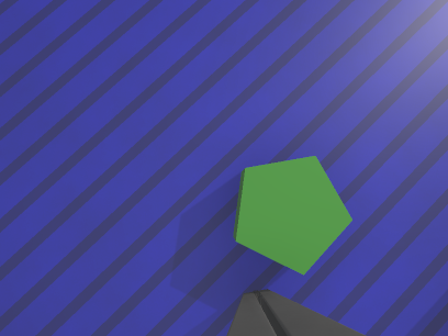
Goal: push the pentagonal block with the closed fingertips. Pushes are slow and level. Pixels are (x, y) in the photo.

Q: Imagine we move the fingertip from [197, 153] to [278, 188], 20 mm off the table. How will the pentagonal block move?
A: It slides, and turns clockwise by about 15° (seen from above).

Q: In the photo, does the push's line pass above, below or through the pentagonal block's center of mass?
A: Above it

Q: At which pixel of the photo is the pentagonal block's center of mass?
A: [285, 210]

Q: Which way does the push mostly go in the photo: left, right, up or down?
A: right
